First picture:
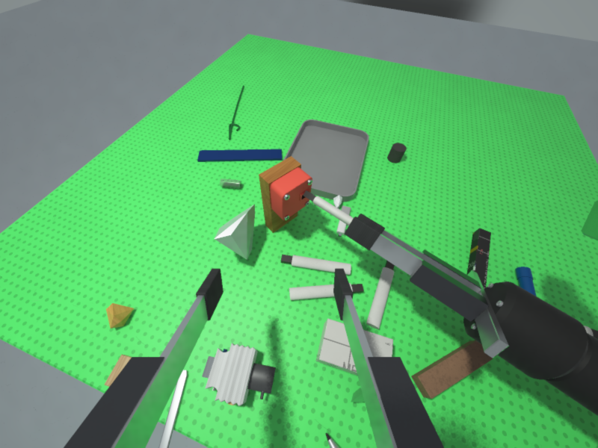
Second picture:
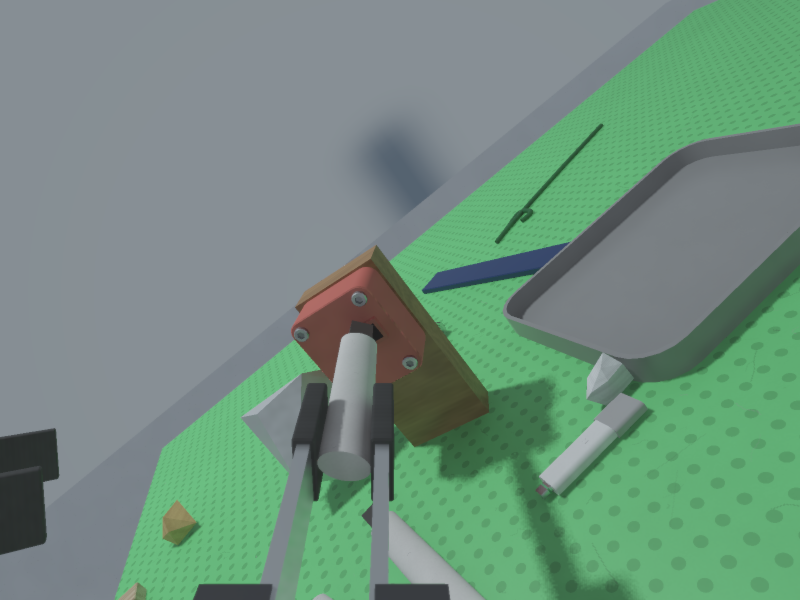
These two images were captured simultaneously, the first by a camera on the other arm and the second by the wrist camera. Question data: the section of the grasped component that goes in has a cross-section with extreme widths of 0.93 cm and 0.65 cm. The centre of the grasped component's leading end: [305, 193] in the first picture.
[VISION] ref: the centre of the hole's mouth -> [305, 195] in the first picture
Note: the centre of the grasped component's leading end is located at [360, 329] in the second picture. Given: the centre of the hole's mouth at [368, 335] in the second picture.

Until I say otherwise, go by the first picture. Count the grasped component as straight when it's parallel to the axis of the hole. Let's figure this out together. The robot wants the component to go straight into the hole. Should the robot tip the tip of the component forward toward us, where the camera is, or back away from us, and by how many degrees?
Back away from us, 5 degrees.
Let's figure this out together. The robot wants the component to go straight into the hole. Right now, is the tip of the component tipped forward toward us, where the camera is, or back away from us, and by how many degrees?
Forward toward us, 5 degrees.
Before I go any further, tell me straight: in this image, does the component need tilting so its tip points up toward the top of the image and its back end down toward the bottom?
Yes
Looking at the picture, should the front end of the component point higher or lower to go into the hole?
higher
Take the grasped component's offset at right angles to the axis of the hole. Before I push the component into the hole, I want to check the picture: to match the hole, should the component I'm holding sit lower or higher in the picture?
lower
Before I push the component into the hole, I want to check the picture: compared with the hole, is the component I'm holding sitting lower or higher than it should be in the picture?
higher
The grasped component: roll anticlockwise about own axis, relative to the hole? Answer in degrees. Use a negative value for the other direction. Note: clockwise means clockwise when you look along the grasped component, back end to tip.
-50
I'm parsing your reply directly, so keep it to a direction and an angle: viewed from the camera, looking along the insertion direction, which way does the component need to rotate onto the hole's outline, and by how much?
counterclockwise 50°
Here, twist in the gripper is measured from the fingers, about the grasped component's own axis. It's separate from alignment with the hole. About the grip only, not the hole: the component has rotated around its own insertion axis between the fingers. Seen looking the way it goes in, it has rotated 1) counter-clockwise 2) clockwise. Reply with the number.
2
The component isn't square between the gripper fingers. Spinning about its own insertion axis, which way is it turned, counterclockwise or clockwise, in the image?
clockwise
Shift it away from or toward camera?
Away
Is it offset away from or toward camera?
Toward
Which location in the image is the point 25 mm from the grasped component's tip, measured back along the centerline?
[324, 204]
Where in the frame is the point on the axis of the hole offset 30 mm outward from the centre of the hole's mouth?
[323, 211]
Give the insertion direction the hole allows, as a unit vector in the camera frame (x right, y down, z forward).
[-0.66, -0.65, 0.38]
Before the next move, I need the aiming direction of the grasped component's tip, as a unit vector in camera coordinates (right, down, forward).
[-0.77, -0.54, 0.32]
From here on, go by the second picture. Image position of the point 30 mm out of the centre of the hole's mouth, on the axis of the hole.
[355, 376]
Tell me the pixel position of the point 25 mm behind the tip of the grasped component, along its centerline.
[357, 356]
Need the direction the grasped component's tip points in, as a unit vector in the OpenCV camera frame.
[0.00, -0.35, 0.94]
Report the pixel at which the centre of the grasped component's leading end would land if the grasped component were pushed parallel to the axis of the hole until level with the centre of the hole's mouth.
[361, 327]
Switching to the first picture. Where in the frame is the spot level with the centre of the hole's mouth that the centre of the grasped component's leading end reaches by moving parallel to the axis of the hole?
[305, 192]
